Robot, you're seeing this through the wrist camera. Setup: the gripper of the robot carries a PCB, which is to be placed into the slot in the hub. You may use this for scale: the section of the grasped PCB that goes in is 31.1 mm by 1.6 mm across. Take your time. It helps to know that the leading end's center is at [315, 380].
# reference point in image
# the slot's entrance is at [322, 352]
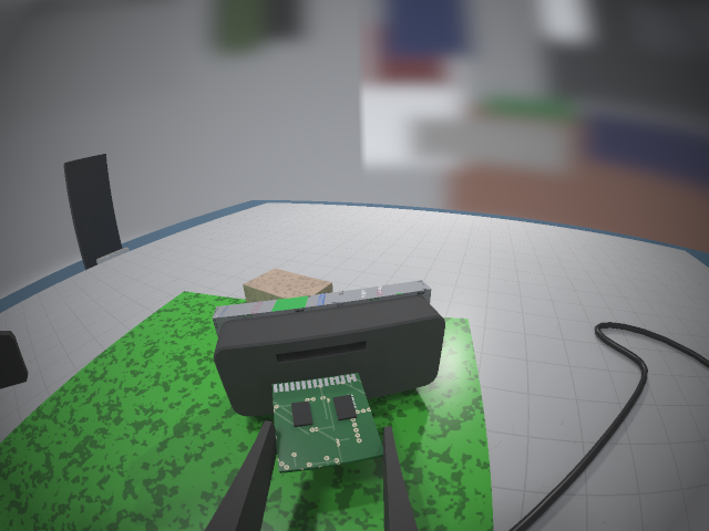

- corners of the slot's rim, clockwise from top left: [276, 354], [366, 341], [366, 349], [278, 362]
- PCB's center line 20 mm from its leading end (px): [324, 427]
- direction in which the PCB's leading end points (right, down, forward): [-0.23, -0.49, 0.84]
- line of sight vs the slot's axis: 38.6°
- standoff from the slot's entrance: 7.5 mm
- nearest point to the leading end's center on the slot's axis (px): [325, 365]
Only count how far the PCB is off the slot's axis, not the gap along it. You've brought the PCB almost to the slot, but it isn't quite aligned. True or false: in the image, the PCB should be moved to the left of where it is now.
False
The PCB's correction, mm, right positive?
4.5 mm
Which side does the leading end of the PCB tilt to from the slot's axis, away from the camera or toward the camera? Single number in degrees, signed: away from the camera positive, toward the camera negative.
-8.0
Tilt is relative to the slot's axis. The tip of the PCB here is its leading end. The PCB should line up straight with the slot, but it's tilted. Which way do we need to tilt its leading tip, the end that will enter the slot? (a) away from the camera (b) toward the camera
a
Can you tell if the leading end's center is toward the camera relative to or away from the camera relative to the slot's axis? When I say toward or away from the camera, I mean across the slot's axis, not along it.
away
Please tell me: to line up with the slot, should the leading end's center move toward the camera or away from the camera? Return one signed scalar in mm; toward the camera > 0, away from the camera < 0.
+5.9
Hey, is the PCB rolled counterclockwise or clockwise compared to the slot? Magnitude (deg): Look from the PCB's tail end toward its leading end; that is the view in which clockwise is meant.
1.0° clockwise
